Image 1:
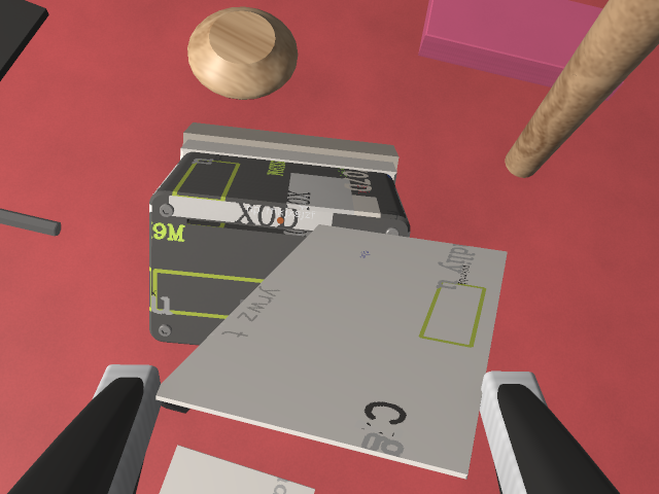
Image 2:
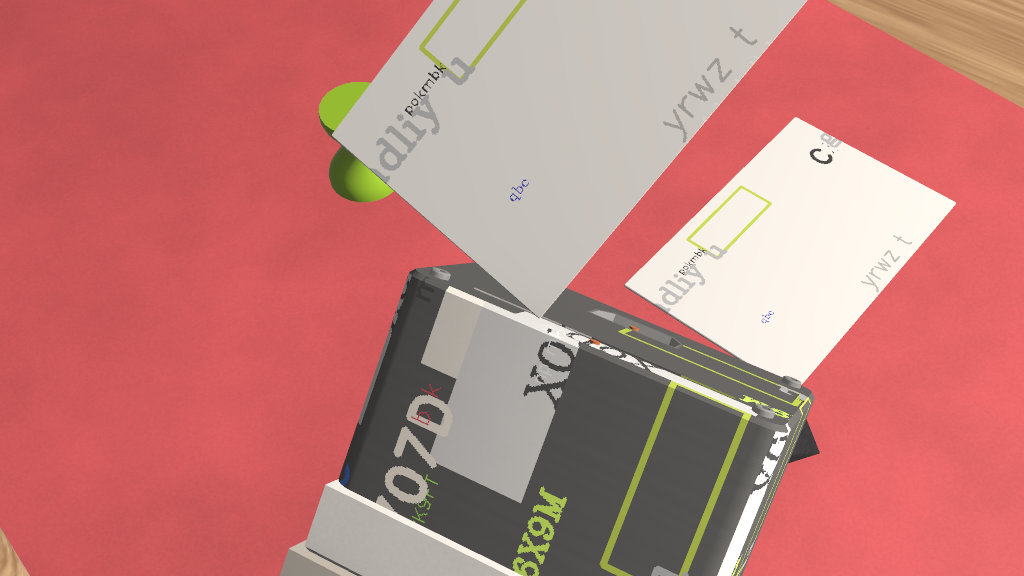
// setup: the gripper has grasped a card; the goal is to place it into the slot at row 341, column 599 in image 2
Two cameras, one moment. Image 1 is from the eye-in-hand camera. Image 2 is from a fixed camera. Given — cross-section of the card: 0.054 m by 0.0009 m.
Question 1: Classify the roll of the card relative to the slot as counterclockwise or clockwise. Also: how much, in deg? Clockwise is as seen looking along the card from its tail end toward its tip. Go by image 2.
6° counterclockwise

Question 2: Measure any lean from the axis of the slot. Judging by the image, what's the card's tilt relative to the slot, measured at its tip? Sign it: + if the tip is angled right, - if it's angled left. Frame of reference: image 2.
-19°

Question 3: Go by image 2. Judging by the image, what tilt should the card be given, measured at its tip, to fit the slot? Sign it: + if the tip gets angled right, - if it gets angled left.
19°

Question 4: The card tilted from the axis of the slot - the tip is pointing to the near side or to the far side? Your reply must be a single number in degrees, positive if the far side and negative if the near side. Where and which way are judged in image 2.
4

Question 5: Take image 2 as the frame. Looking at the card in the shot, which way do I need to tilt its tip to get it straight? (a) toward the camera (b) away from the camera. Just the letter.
a

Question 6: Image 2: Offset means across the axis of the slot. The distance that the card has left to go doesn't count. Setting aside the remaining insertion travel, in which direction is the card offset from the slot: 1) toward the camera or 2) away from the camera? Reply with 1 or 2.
2

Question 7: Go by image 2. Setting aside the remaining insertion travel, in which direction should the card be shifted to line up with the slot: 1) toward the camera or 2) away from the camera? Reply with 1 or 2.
1
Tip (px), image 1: [409, 238]
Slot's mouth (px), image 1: [279, 231]
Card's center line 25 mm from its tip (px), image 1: [387, 275]
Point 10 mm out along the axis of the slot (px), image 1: [277, 244]
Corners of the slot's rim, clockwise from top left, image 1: [189, 219], [367, 238], [367, 242], [189, 224]
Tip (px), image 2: [434, 226]
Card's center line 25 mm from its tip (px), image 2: [515, 124]
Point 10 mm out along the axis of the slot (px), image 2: [618, 292]
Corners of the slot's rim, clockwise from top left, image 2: [475, 289], [478, 288], [731, 396], [730, 397]
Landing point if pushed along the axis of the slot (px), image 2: [418, 270]
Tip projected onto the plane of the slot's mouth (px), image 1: [404, 226]

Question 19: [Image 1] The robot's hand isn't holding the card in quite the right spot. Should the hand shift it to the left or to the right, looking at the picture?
It should shift it to the left.

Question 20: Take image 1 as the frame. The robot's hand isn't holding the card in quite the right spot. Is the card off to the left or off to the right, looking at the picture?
It's off to the right.
